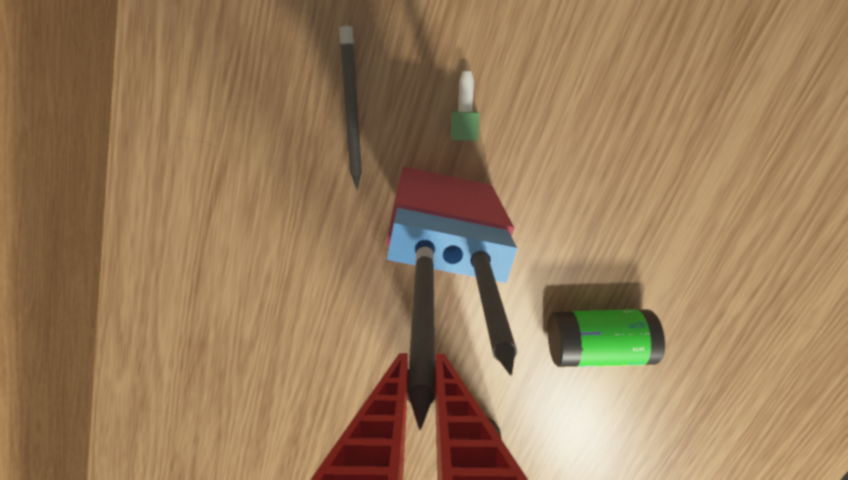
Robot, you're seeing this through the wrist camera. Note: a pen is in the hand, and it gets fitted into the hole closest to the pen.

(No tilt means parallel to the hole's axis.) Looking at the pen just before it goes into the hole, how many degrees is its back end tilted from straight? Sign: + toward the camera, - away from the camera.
-3°
